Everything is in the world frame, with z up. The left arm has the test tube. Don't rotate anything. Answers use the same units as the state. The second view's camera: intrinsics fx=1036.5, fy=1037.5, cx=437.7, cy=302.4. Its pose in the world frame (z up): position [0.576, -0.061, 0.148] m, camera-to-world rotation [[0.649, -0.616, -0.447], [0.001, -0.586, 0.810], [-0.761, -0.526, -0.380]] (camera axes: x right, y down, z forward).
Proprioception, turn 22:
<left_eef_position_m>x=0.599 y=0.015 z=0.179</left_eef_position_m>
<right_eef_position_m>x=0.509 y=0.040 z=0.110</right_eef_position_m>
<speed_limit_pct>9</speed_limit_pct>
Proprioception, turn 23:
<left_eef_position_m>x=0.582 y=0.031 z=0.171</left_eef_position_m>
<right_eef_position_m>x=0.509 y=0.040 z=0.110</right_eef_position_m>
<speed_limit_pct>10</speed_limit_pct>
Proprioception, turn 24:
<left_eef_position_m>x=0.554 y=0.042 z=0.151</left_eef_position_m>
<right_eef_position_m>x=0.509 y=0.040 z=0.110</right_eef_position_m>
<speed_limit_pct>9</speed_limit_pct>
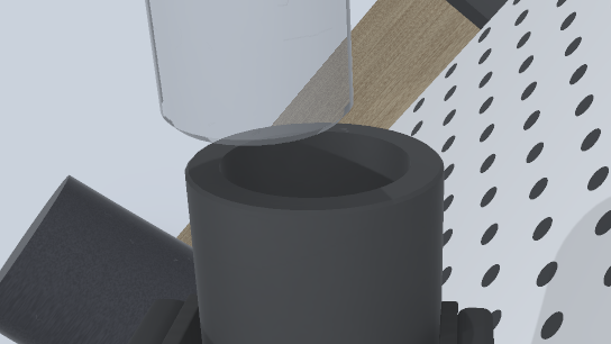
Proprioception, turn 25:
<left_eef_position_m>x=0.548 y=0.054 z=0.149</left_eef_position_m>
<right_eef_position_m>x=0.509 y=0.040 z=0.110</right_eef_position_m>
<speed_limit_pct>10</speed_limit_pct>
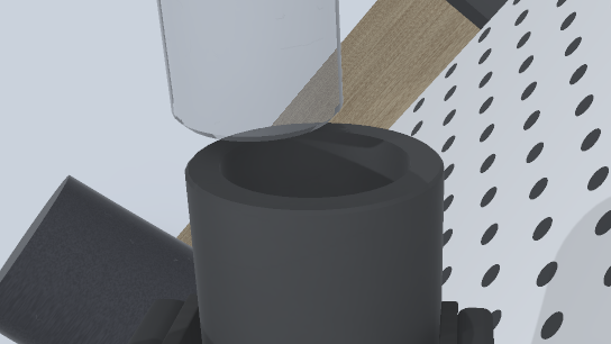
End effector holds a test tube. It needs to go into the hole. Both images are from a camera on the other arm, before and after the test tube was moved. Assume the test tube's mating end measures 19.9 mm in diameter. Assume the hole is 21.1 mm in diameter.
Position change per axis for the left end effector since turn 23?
x=-0.034 y=0.023 z=-0.022
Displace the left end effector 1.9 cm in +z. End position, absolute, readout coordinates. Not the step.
x=0.548 y=0.054 z=0.168
